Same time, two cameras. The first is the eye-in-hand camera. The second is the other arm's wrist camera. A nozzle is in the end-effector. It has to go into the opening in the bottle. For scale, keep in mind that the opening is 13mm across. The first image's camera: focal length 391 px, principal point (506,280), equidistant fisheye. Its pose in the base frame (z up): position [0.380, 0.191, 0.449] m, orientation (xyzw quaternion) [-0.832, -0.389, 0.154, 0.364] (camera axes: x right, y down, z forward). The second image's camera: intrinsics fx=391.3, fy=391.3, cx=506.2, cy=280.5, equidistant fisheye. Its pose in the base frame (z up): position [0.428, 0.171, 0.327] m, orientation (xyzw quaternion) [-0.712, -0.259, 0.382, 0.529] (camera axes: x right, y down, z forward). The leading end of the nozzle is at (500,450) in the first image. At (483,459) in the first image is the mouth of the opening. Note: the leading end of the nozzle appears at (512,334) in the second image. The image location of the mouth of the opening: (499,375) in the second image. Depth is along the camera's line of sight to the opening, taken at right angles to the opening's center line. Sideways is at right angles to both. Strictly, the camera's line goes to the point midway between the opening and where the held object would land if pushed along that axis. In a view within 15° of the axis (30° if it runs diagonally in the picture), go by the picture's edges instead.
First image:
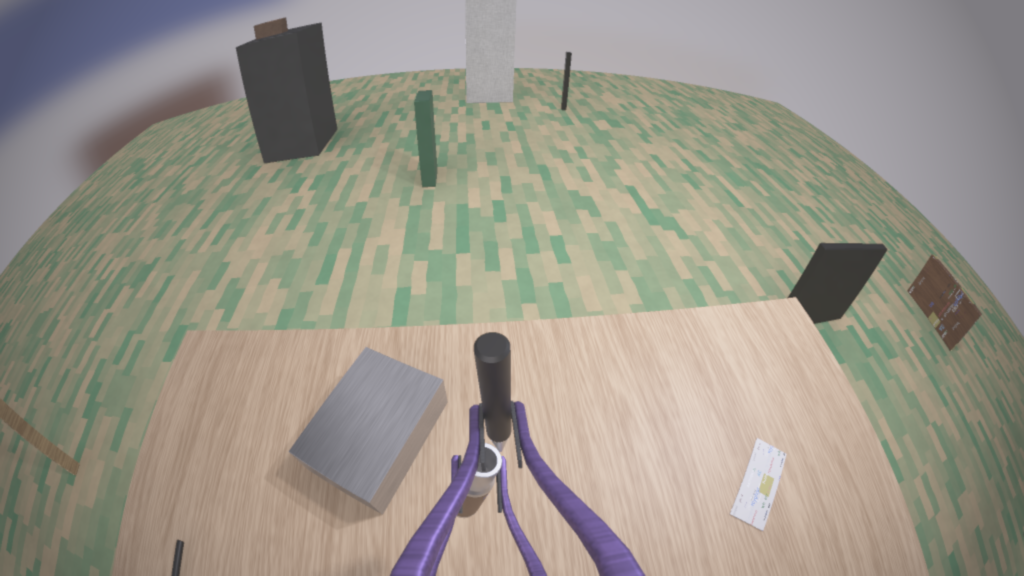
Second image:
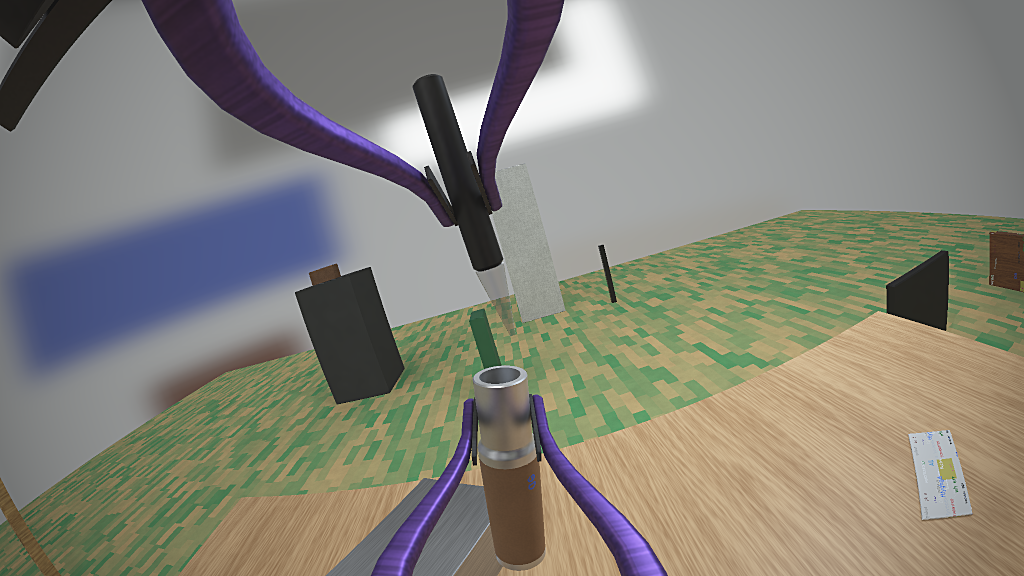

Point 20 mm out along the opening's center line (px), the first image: (490,442)
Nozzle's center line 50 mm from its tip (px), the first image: (496,398)
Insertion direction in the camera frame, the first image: [-0.20, 0.72, 0.67]
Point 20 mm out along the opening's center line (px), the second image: (493,313)
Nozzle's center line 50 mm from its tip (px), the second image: (457,173)
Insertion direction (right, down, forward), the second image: [0.09, 0.98, 0.16]
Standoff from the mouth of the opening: 12.9 mm
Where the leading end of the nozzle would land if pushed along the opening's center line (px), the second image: (516,374)
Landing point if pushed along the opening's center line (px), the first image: (494,460)

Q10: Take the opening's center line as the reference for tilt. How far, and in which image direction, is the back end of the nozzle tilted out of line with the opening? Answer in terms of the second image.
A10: 12.8° to the left

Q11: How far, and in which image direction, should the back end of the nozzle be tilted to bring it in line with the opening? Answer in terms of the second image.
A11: 12.8° to the right

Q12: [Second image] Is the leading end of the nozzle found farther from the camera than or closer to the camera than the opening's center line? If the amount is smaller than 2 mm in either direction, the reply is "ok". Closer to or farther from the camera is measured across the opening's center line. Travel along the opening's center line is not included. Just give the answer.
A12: ok

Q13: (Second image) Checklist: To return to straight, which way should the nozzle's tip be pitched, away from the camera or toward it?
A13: The tip should be pitched 2.6° toward the camera.
